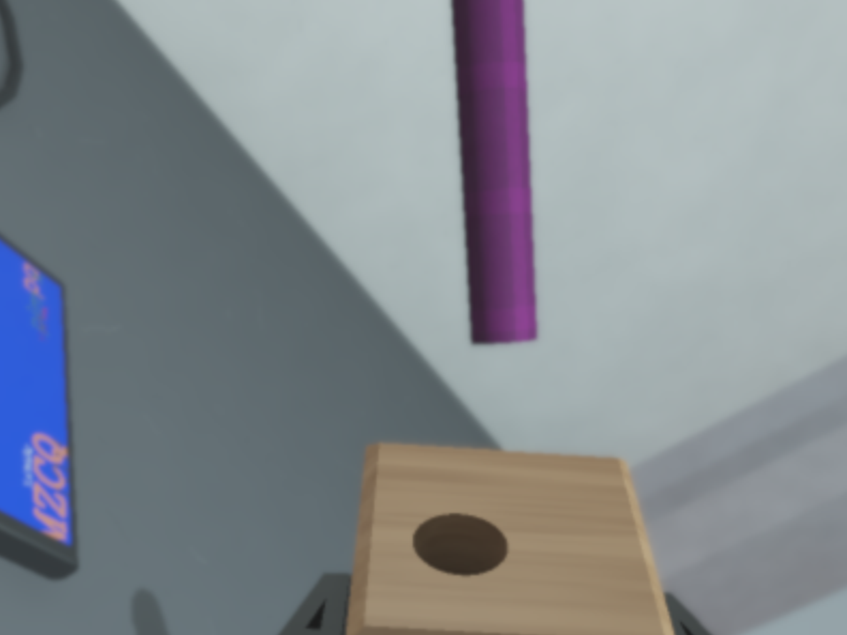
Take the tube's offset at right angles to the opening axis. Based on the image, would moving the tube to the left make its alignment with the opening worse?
No
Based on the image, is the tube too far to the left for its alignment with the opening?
No
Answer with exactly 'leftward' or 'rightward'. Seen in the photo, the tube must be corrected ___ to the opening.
leftward
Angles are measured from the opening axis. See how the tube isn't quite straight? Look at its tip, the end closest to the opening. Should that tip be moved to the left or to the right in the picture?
Left
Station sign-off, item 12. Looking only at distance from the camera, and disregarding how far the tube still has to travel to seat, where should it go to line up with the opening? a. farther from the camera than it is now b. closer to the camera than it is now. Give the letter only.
b
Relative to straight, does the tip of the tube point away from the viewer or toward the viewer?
toward
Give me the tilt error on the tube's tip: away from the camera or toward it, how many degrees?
Toward the camera, 24°
